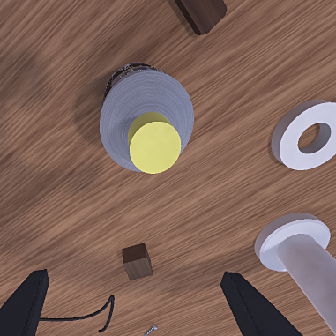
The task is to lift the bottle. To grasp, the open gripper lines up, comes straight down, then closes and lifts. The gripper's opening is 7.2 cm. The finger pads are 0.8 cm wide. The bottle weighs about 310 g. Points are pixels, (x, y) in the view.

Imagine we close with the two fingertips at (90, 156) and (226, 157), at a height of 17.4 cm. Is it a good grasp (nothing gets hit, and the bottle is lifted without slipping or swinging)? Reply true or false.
false
